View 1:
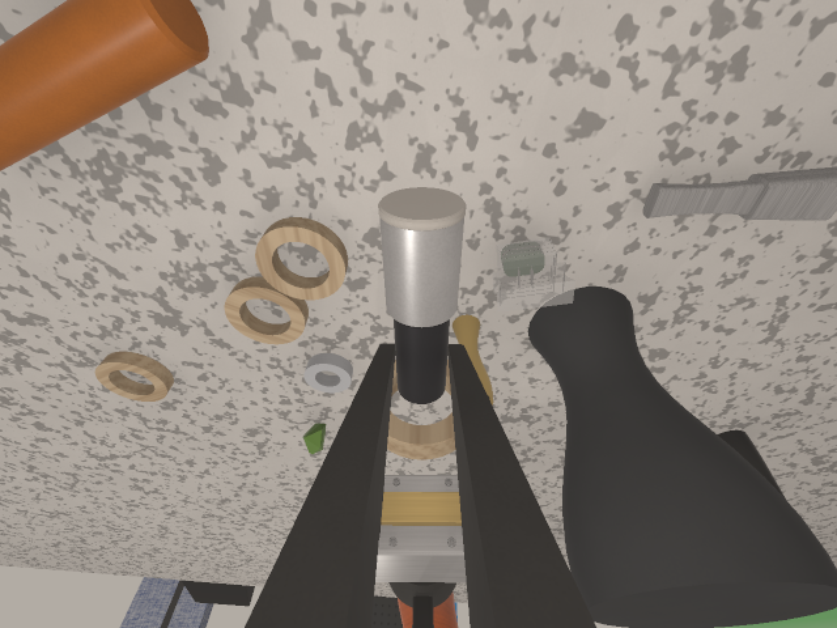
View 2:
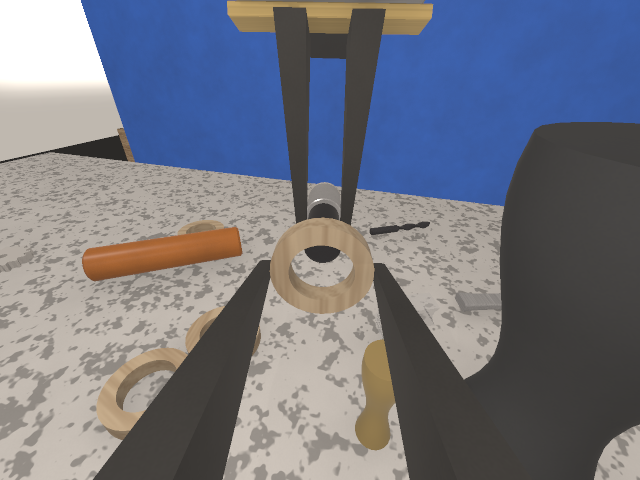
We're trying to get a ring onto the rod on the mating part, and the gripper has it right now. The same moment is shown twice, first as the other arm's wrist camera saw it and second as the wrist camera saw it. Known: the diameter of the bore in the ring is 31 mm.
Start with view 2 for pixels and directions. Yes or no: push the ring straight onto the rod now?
Yes. It's lined up and straight, so push it straight on.
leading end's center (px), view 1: [421, 394]
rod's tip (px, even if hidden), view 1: [421, 387]
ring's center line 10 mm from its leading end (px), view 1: [421, 408]
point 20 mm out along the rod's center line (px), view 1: [421, 417]
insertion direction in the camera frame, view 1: [0.00, -0.78, -0.63]
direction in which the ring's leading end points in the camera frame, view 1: [0.00, -0.78, -0.63]
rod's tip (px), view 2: [322, 249]
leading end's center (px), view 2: [322, 262]
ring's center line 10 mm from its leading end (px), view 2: [321, 273]
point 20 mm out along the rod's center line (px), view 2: [321, 271]
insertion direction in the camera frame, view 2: [0.03, -0.47, 0.88]
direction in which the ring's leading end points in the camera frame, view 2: [0.03, -0.48, 0.88]
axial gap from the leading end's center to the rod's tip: 7.8 mm
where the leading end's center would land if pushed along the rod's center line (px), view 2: [322, 254]
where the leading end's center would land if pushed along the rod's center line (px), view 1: [421, 382]
